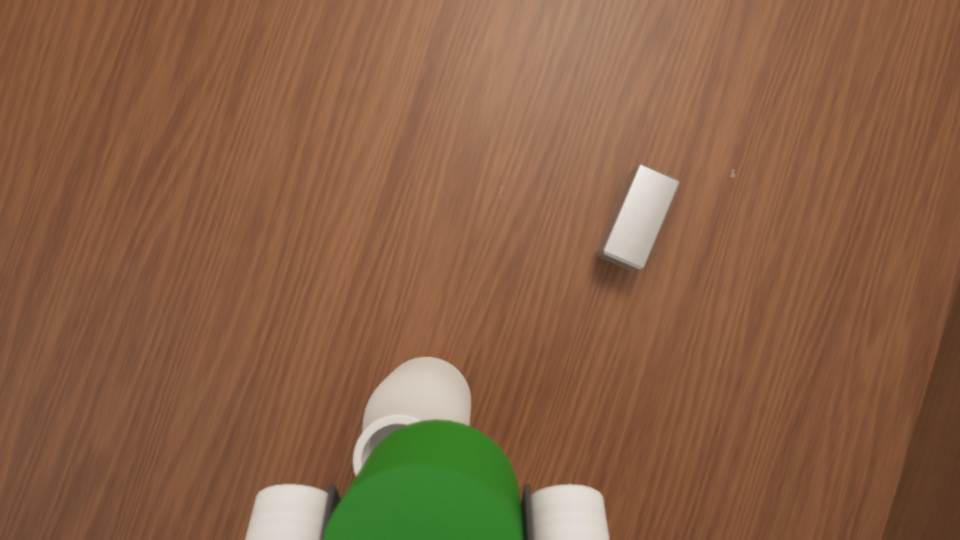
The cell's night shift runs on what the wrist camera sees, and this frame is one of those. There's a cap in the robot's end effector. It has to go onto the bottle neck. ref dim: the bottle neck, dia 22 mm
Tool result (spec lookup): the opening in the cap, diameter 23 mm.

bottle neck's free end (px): (398, 461)
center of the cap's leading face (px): (438, 499)
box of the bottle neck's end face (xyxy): [354, 417, 442, 505]
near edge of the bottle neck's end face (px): (412, 419)
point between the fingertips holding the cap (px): (432, 503)
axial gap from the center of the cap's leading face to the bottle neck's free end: 0.042 m
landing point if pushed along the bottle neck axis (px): (451, 434)

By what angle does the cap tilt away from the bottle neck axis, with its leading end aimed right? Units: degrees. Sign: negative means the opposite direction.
0.6

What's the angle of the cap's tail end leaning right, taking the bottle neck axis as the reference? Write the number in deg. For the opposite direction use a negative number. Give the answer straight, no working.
-0.6

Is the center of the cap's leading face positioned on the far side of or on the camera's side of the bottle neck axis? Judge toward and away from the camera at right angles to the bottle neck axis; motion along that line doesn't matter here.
camera's side

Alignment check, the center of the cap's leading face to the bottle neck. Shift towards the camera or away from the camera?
away

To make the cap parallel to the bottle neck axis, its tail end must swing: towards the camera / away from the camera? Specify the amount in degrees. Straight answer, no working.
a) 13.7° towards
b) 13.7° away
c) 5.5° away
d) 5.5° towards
d

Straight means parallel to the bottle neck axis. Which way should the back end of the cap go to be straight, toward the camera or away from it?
Toward the camera, by 5.5°.
